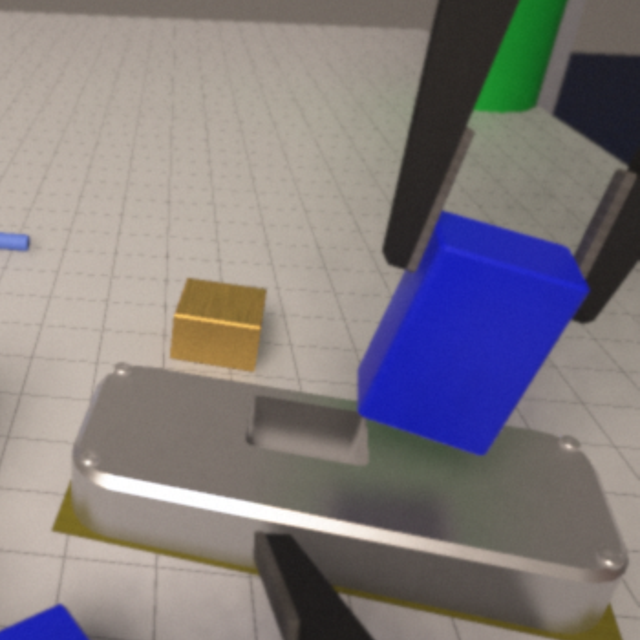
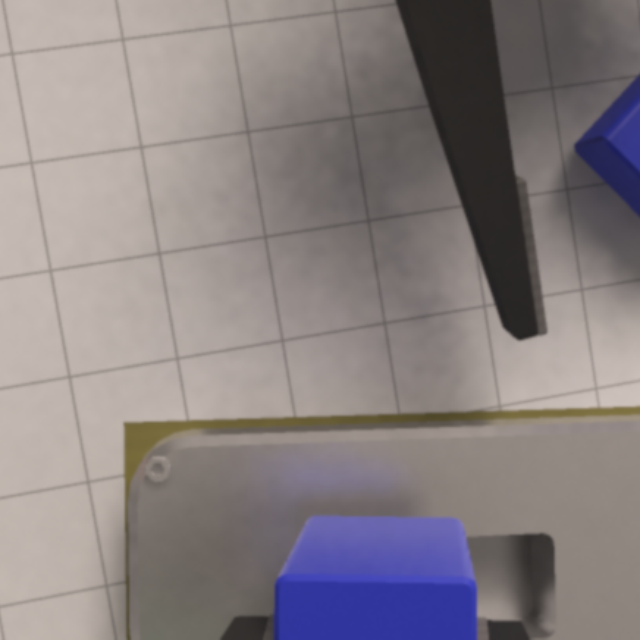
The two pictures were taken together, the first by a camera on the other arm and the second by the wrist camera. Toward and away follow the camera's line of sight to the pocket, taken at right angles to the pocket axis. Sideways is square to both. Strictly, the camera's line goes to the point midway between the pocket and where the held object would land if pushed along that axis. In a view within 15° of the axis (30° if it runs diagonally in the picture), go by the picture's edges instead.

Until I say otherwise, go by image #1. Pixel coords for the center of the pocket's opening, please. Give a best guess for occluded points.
(307, 428)
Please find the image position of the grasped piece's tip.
(417, 412)
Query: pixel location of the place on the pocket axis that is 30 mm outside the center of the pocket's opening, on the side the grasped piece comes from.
(328, 324)
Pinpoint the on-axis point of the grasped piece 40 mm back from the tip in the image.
(504, 254)
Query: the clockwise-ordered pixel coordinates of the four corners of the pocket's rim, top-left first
(251, 394), (366, 413), (368, 467), (244, 444)
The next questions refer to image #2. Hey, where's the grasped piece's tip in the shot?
(384, 571)
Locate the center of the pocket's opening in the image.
(483, 588)
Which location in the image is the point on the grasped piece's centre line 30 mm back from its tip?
(377, 621)
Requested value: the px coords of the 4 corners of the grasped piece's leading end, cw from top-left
(309, 519), (459, 521), (458, 623), (309, 620)
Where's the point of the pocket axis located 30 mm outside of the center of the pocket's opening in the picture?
(528, 629)
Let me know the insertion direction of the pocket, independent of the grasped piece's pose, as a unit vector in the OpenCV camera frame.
[-0.15, 0.04, 0.99]
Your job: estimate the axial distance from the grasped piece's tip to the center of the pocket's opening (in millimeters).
15.9 mm
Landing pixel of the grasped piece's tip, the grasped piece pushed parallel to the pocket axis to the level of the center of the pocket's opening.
(370, 553)
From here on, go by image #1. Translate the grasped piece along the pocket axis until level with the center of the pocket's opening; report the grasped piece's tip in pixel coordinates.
(401, 466)
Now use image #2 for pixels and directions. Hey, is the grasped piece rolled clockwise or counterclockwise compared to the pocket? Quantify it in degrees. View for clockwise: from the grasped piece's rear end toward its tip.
Clockwise, 1.5 degrees
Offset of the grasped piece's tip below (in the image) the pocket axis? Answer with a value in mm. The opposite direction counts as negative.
-7.1
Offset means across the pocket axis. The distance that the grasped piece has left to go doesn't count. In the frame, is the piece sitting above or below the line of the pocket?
Above
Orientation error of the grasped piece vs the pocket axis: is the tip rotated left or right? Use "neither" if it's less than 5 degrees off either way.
Right
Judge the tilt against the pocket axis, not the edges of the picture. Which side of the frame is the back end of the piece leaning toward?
Left
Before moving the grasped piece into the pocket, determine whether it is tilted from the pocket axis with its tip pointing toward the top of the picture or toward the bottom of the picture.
Up
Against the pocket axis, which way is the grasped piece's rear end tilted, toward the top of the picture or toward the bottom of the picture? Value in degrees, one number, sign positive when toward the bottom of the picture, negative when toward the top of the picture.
2.0
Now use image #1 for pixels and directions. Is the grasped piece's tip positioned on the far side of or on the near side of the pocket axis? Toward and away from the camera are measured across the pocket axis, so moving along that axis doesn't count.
Near side
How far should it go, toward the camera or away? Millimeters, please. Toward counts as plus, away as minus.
-4.1 mm
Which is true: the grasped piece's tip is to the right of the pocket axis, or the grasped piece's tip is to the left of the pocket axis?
Right
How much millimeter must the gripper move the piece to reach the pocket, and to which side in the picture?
21.9 mm to the left
